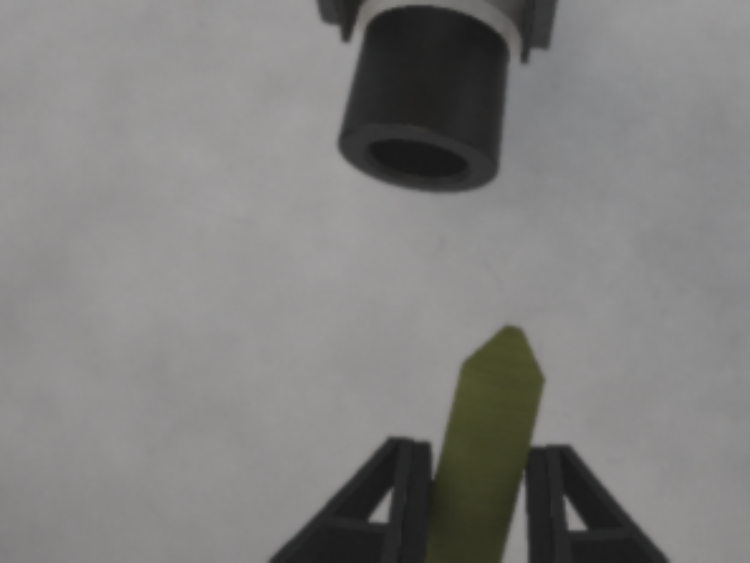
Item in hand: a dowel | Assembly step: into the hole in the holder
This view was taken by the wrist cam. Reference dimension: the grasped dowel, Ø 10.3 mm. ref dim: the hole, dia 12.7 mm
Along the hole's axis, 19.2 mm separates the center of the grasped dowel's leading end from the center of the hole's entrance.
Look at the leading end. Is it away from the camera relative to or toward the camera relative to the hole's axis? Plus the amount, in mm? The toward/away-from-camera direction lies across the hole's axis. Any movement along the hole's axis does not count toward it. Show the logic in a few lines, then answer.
Leading end at [513, 326], hole at [416, 163]
Gap along the axis ≈ 19.2 mm
Pushed straight in, it lands at [523, 192]
Its miss has a component of 14.9 px away from the camera
Scale that way ≈ 2.77 px/mm
Offset = 14.9 / 2.77 = 5.4 mm
Answer: Away, 5.4 mm
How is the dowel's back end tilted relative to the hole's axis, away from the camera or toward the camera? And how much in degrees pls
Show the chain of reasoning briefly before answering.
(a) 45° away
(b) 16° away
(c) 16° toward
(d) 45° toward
If it were straight, the dowel would be seen about 79° from end-on
It's seen about 95° from end-on
Its back end leans 95 - 79 = 16° away from the camera, so its leading end points toward the camera
Answer: b
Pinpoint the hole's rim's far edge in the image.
[417, 181]
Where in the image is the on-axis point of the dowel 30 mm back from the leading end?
[464, 533]
